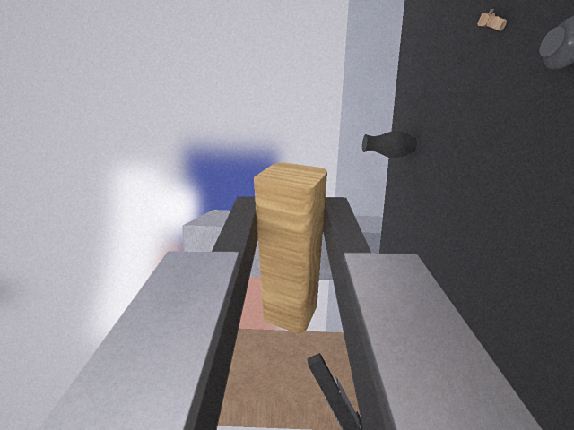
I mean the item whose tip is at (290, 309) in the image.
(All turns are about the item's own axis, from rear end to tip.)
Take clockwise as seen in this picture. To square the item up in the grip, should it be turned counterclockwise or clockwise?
counterclockwise
